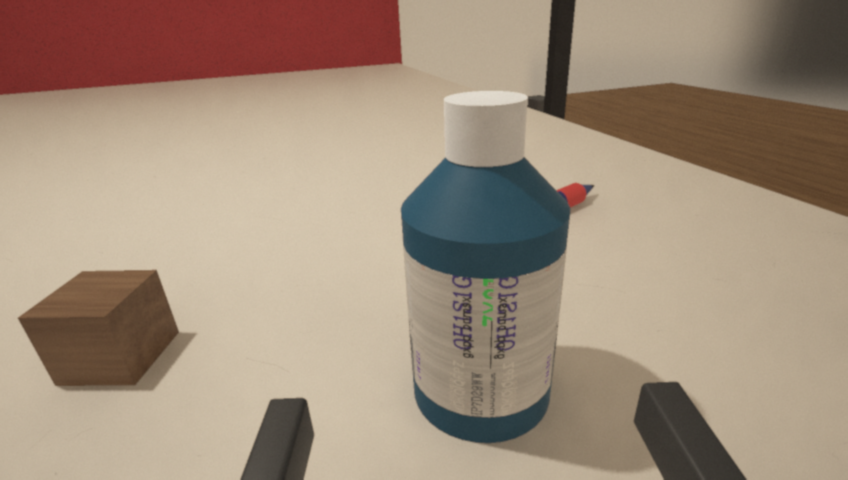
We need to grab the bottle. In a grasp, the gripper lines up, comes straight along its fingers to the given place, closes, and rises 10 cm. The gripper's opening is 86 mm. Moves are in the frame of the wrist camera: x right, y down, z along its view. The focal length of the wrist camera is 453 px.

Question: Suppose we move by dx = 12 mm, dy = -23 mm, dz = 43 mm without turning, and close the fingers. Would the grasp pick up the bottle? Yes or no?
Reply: No

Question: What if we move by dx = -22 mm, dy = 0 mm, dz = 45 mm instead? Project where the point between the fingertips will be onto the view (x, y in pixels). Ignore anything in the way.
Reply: (400, 362)

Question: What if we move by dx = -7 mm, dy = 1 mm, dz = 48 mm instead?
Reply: (439, 363)

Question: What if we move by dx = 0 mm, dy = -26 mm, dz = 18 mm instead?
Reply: (467, 302)

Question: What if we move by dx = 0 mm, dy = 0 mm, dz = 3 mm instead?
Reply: (472, 405)
